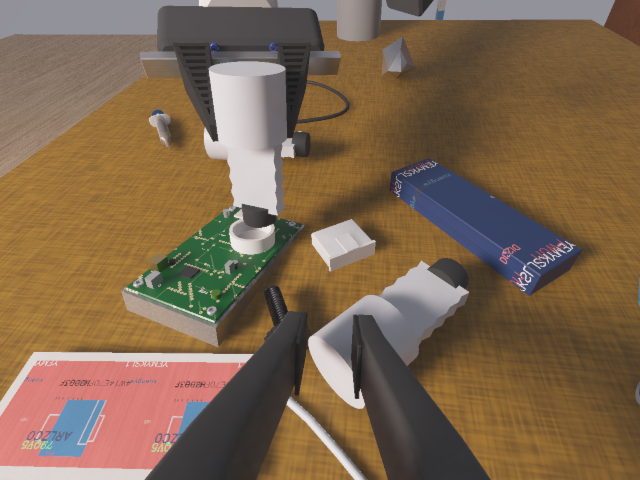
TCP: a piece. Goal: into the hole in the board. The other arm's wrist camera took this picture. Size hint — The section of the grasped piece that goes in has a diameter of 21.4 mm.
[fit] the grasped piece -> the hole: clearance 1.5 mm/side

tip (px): [260, 219]
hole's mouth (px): [252, 228]
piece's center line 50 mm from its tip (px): [253, 144]
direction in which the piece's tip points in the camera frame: [-0.02, 0.82, 0.58]
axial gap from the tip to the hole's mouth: 9 mm
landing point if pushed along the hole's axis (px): [261, 231]
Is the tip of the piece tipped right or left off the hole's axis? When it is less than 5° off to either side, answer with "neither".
neither
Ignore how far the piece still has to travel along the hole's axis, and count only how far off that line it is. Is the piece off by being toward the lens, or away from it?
Toward the lens, 4 mm.
